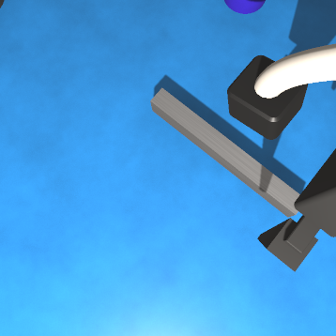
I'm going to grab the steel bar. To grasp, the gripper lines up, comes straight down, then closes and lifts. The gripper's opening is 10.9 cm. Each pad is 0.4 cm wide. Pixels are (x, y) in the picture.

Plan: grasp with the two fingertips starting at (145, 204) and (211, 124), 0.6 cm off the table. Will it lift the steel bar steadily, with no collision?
No
